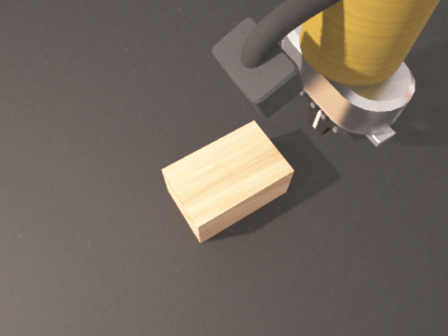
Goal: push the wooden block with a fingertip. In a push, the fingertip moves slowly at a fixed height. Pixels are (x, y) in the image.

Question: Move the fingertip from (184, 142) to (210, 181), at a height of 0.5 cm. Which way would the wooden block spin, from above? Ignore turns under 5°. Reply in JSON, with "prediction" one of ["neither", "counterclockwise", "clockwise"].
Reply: {"prediction": "counterclockwise"}
